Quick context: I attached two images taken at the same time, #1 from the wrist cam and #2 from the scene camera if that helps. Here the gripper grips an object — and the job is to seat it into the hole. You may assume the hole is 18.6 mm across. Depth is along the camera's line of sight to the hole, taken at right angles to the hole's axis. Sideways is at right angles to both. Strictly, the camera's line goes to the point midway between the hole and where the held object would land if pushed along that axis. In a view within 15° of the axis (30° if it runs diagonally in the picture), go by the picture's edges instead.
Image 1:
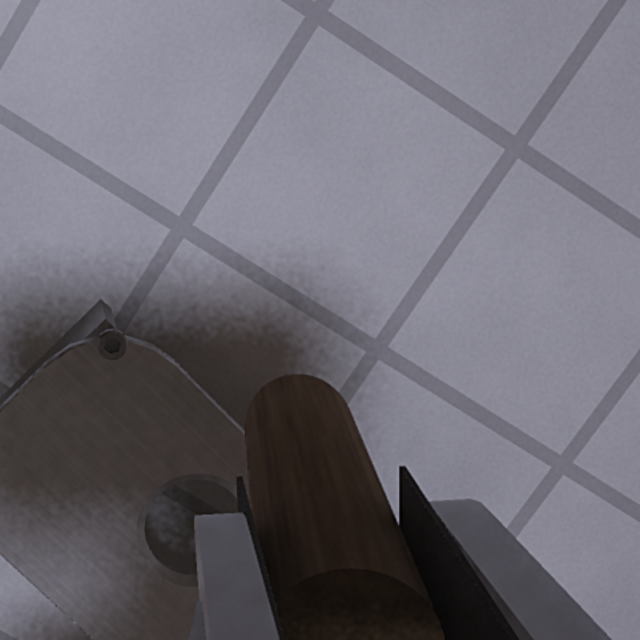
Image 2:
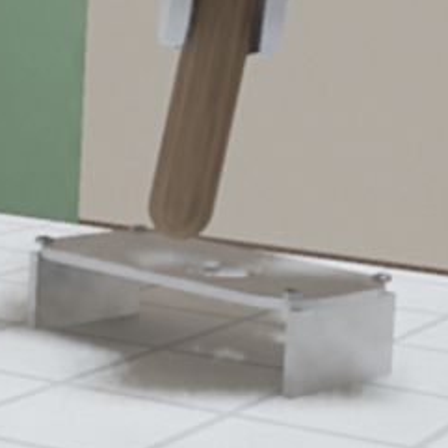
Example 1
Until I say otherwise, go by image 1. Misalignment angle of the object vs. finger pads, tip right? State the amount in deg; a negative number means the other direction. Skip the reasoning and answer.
5
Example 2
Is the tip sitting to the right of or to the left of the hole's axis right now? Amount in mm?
Right, 24.5 mm
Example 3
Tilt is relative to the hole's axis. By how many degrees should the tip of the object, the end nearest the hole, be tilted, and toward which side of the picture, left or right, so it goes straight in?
10° to the left
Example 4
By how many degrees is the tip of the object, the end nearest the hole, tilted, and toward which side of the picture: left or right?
10° to the right
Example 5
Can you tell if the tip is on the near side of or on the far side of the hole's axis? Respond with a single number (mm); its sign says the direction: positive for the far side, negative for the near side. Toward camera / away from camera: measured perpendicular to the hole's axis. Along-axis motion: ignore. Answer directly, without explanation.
-16.4
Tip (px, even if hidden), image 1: (293, 409)
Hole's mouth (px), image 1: (196, 530)
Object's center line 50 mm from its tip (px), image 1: (331, 563)
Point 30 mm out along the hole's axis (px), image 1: (225, 616)
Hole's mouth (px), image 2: (222, 268)
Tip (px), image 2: (174, 238)
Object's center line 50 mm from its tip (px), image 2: (216, 39)
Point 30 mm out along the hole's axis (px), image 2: (228, 155)
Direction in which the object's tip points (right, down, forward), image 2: [-0.21, 0.98, 0.02]
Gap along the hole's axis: 11.7 mm
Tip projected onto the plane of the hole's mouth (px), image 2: (171, 285)
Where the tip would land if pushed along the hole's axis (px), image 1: (277, 390)
